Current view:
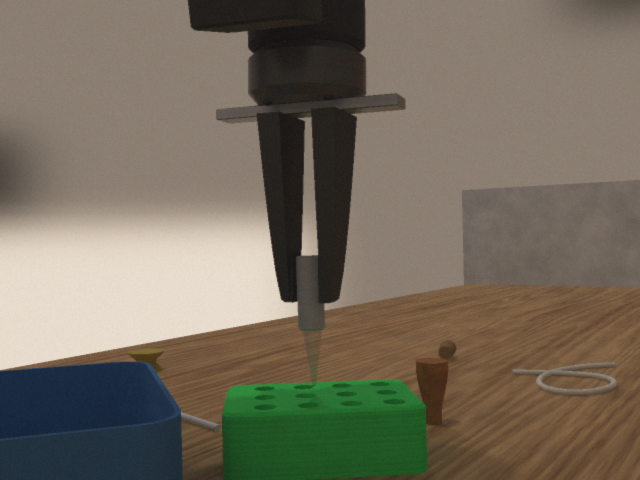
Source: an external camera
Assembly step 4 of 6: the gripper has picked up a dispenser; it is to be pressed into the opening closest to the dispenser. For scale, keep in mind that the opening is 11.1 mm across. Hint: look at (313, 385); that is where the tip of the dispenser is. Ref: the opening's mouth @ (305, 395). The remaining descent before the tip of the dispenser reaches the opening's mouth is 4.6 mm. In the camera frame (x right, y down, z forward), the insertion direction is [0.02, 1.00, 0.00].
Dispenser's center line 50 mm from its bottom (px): (310, 290)
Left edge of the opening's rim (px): (295, 395)
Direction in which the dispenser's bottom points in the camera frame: [0.04, 1.00, 0.00]
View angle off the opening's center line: 77°
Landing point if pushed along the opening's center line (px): (314, 394)
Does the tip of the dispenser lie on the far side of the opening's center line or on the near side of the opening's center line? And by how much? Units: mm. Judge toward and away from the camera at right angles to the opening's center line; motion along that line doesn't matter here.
Can't tell exactly from this view: probably between 0.0 mm and 10.0 mm to the far side. A closer look or another angle would help.
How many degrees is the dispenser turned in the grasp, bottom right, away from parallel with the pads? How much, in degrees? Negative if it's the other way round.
1
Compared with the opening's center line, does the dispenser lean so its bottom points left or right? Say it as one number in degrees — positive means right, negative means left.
1
